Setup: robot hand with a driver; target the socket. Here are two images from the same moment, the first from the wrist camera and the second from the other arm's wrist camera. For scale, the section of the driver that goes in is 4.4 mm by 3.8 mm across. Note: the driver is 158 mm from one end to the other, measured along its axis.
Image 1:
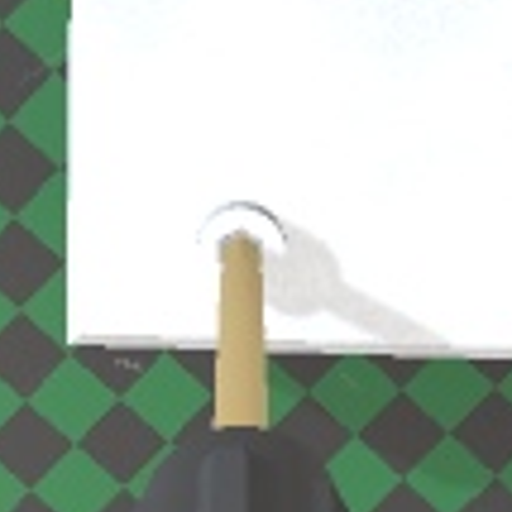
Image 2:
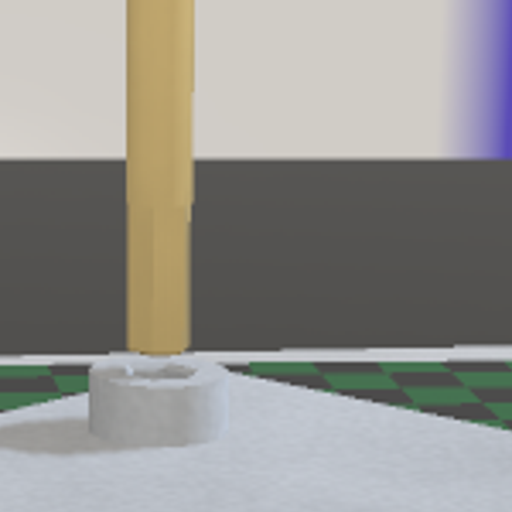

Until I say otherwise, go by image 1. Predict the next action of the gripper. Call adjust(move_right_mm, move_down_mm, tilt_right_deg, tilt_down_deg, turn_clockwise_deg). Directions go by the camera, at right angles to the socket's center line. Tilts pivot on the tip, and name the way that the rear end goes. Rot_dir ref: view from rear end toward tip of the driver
adjust(0.0, 0.0, 0, 0, 0)
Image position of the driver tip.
[241, 255]
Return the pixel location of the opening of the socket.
[240, 251]
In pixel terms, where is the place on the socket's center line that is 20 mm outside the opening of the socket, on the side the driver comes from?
[240, 297]
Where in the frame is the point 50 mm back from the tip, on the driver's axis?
[241, 390]
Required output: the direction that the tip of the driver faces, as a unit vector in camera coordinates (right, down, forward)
[-0.02, -0.26, 0.96]
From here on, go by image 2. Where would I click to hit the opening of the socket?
[159, 371]
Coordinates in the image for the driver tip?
[158, 350]
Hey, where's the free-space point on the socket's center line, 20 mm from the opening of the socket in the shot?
[161, 69]
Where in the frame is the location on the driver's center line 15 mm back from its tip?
[159, 125]
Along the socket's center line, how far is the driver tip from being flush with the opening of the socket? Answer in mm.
1.4 mm
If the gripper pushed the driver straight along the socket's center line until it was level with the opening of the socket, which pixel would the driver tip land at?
[158, 371]
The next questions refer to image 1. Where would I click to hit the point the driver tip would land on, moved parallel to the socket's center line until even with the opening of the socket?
[241, 252]
